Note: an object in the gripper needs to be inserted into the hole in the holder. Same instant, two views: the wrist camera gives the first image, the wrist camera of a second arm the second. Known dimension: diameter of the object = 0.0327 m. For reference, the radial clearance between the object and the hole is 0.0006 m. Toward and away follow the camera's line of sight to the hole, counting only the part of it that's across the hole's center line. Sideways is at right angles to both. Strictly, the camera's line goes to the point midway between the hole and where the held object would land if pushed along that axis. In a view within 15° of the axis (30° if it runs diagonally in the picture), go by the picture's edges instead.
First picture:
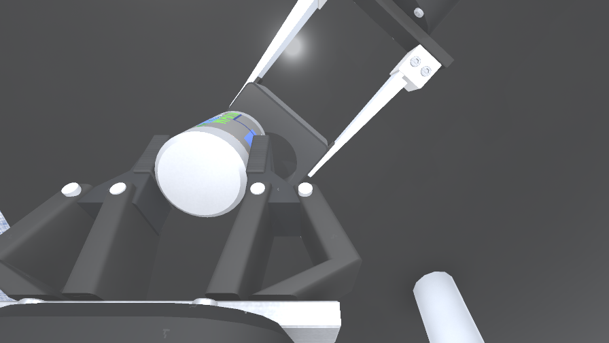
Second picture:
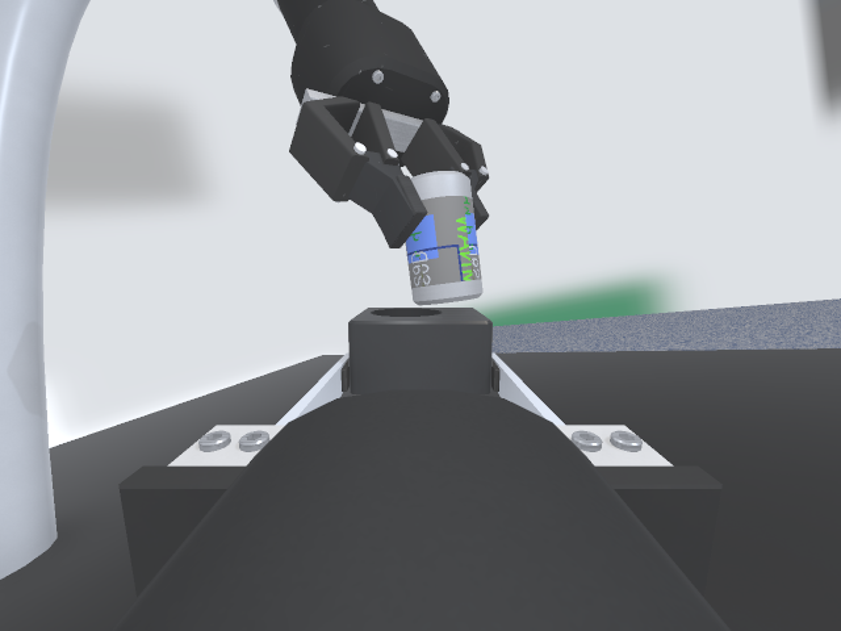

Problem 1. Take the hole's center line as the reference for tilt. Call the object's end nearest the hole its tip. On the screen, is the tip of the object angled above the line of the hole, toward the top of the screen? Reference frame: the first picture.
Yes
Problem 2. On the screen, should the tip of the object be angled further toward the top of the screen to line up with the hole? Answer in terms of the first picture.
No
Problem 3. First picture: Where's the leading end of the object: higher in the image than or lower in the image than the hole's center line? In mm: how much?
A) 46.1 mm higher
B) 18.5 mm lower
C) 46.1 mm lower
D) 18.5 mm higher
D
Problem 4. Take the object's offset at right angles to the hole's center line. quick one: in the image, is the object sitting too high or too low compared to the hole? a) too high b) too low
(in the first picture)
a
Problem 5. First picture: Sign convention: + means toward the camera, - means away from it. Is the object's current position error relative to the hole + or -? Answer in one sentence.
The error is -.
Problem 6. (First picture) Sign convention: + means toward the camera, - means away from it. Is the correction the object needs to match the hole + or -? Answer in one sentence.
The correction is +.
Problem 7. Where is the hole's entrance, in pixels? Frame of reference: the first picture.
x=267, y=162
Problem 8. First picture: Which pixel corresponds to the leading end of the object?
x=236, y=141
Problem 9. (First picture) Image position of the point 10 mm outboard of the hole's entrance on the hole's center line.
x=263, y=166
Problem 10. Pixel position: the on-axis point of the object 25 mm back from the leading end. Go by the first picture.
x=223, y=154
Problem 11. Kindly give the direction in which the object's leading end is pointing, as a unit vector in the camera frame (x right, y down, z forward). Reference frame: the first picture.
[0.00, -0.34, 0.94]
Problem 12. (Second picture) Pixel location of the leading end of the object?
x=448, y=301
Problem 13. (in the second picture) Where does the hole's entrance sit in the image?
x=406, y=312
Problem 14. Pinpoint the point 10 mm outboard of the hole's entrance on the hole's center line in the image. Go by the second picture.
x=406, y=290
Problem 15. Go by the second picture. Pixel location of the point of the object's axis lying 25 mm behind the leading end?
x=441, y=247
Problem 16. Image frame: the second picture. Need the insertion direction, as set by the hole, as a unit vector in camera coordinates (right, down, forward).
[0.00, 0.99, 0.13]
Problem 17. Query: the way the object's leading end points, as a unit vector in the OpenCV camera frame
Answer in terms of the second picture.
[0.13, 0.99, 0.08]
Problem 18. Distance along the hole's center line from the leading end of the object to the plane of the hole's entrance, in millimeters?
5.1 mm
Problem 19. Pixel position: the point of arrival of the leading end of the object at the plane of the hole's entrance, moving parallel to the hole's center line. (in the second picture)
x=448, y=312
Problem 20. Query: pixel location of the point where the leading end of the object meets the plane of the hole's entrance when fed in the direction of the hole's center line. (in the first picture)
x=239, y=140
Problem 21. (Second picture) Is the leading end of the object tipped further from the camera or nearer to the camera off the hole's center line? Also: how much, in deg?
3° nearer
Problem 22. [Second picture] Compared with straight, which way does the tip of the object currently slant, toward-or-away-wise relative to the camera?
Toward the camera
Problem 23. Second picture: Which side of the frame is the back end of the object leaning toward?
Left
